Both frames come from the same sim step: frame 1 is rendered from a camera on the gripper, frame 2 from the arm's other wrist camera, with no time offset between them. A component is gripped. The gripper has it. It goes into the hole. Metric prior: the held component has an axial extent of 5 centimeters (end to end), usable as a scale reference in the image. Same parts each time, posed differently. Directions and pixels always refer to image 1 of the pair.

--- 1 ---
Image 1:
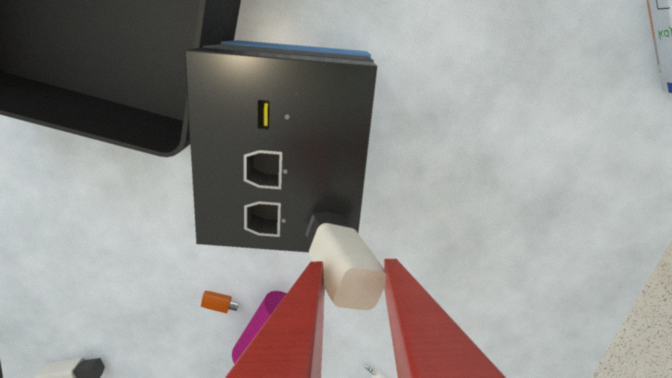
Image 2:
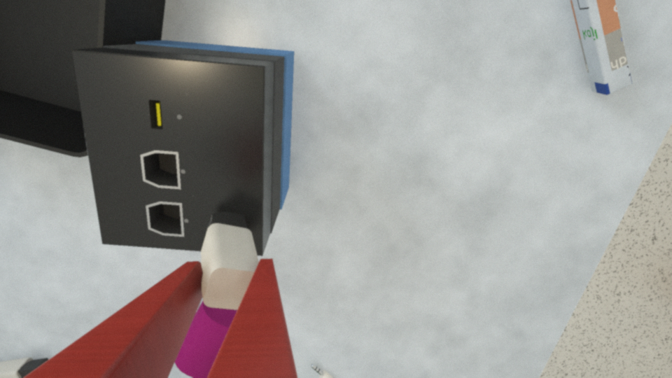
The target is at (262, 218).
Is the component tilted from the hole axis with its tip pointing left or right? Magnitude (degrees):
Left, 18°
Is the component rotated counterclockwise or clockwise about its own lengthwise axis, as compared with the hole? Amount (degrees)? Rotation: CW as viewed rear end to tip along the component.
Clockwise, 16°
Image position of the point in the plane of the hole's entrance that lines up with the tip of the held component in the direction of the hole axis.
(323, 223)
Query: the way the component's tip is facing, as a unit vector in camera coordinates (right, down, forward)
[-0.31, -0.38, 0.87]
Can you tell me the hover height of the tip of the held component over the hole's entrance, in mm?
2.9 mm

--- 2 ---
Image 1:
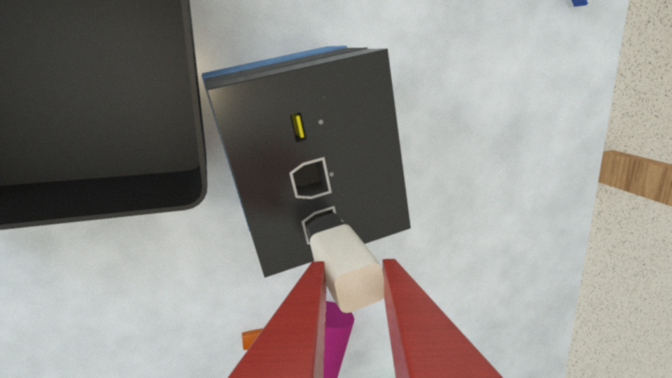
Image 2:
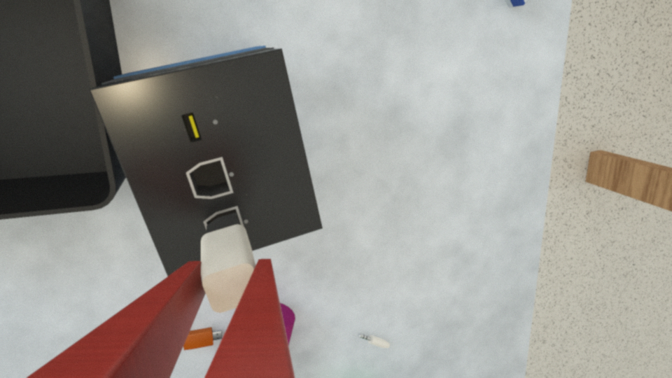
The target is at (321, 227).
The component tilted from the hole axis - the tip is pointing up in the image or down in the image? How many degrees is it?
0°
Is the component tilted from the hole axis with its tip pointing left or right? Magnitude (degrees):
0°
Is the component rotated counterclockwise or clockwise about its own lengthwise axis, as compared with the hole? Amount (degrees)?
0°
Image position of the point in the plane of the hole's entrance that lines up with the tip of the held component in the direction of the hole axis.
(321, 227)
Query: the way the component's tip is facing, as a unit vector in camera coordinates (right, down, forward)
[-0.30, -0.32, 0.90]
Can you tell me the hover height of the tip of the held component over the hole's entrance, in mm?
3.5 mm

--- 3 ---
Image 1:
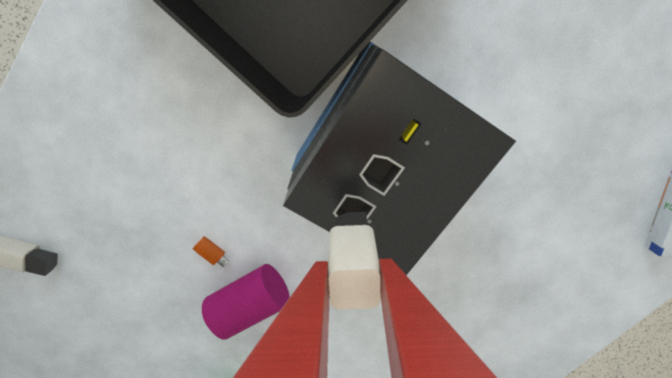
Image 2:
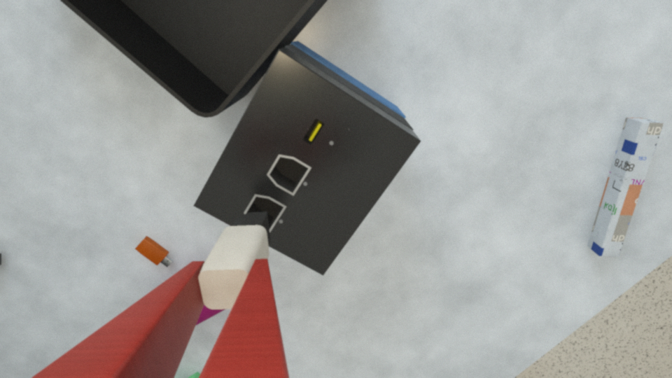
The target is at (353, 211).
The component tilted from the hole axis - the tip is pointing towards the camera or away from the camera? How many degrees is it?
0°
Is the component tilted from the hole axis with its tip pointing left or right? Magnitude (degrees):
0°
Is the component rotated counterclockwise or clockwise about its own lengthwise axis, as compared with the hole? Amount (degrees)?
Counterclockwise, 35°
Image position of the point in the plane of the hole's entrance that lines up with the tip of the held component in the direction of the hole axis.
(349, 211)
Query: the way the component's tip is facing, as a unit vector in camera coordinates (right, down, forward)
[0.01, -0.37, 0.93]
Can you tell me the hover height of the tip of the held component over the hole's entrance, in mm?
17.7 mm

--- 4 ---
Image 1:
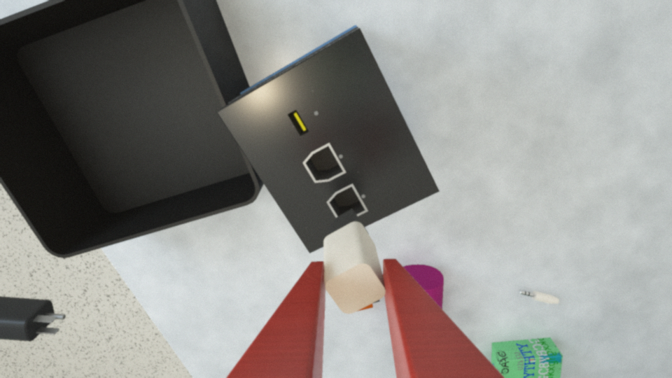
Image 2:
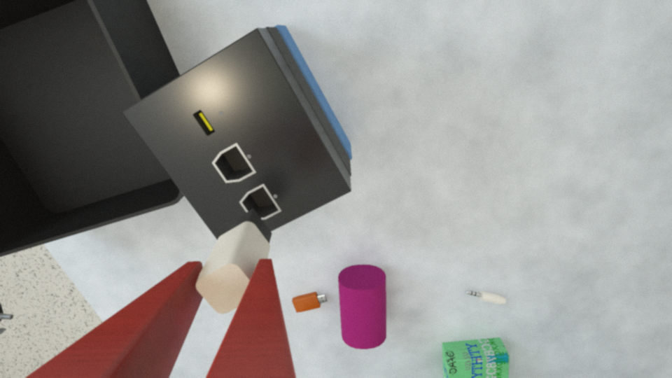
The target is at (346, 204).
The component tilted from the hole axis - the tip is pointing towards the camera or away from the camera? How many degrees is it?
Away, 1°
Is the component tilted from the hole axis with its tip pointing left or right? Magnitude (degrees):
Left, 2°
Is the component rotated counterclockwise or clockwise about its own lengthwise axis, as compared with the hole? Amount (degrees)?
Counterclockwise, 2°
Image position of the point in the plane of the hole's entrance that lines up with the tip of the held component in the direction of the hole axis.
(346, 207)
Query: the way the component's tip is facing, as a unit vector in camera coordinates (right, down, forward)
[-0.03, -0.35, 0.94]
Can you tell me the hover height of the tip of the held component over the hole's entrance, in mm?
23.7 mm

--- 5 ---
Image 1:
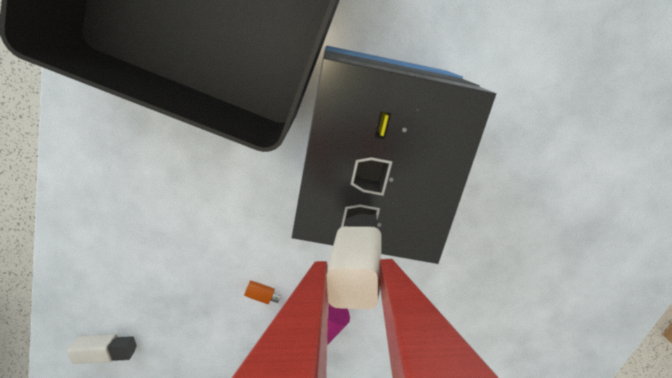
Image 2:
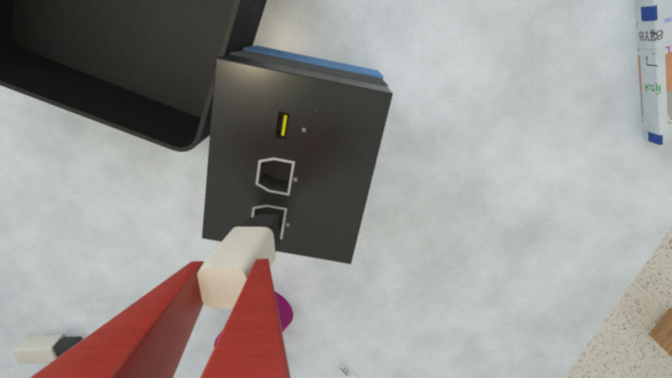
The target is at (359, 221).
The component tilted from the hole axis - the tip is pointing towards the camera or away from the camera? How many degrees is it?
Away, 2°
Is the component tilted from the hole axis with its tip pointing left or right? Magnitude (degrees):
Right, 7°
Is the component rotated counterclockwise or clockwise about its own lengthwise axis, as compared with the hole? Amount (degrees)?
Counterclockwise, 14°
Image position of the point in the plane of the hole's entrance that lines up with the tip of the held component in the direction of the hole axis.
(360, 218)
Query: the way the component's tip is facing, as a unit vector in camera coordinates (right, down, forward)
[0.13, -0.34, 0.93]
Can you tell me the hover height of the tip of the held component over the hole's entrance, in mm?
11.6 mm

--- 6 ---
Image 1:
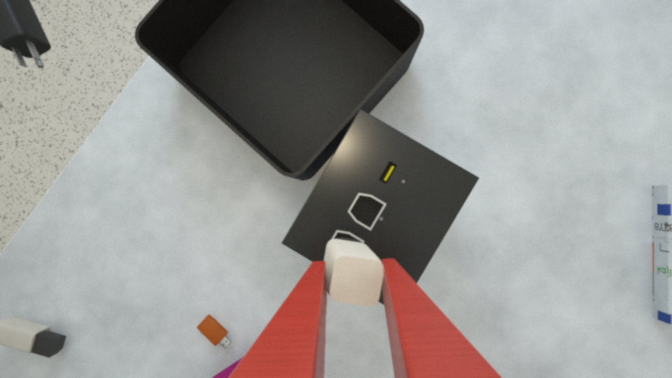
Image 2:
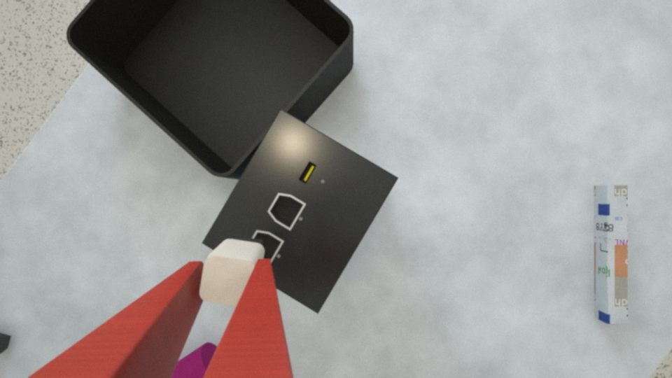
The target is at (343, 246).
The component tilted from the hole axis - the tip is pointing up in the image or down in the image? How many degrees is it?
Up, 3°
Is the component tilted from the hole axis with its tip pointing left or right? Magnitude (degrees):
Left, 8°
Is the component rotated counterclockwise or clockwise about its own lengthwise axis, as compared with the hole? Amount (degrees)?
Counterclockwise, 21°
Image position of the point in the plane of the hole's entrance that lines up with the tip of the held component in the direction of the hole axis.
(343, 243)
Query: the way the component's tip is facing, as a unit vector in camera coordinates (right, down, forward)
[-0.10, -0.04, 0.99]
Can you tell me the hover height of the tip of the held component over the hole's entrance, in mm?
37.3 mm
